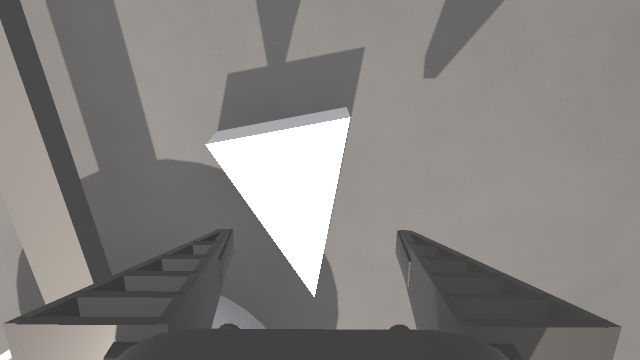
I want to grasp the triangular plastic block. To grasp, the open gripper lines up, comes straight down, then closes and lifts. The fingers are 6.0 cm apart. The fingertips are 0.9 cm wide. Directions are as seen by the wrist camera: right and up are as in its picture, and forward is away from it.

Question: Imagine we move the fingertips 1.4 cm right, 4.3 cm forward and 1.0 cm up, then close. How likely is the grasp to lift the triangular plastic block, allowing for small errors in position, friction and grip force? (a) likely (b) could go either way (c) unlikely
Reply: c

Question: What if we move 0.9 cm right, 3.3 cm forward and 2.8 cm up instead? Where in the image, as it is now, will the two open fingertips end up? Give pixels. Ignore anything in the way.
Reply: (269, 166) and (404, 168)

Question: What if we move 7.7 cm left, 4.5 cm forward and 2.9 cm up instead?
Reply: (87, 165) and (215, 166)

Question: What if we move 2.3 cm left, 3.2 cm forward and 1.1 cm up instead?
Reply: (195, 206) and (332, 207)

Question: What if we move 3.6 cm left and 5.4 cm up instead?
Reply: (137, 94) and (300, 96)

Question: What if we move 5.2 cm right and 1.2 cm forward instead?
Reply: (370, 236) and (521, 237)

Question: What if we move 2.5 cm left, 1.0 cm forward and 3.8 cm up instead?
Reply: (174, 140) and (327, 141)

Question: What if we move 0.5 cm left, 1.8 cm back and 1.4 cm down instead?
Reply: (206, 289) and (388, 290)

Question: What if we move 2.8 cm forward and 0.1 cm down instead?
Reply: (246, 233) and (385, 234)
